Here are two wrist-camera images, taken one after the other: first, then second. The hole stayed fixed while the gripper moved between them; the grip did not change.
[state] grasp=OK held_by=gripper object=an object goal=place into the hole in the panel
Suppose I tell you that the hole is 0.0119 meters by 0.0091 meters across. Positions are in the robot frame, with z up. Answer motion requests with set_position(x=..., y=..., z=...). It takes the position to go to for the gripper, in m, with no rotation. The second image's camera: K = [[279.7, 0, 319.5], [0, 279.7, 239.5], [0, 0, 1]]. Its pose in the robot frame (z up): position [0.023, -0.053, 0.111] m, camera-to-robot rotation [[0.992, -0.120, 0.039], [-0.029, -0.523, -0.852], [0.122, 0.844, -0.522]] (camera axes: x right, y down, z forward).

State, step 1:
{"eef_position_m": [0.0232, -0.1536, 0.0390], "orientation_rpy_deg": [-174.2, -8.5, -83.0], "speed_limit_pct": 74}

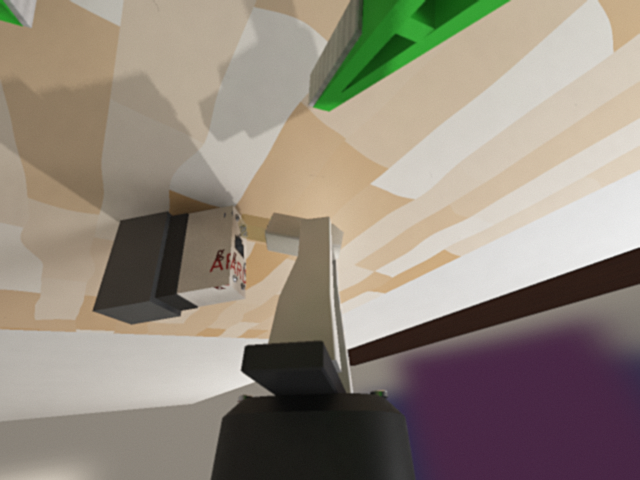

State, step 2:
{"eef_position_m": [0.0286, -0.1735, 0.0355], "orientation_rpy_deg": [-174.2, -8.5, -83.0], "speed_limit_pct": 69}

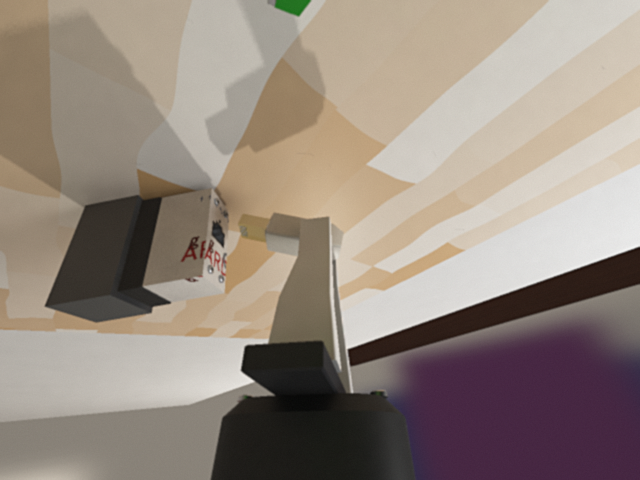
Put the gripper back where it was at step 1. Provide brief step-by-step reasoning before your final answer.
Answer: Now at [0.0286, -0.1735, 0.0355]
Move by [-0.0054, 0.0199, 0.0035]
x: 0.0286 - 0.0054 = 0.0232
y: -0.1735 + 0.0199 = -0.1536
z: 0.0355 + 0.0035 = 0.0390
Final answer: set_position(x=0.0232, y=-0.1536, z=0.0390)

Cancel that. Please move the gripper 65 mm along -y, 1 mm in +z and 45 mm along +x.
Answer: set_position(x=0.0736, y=-0.2385, z=0.0365)

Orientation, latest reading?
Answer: [-174.2, -8.5, -83.0]
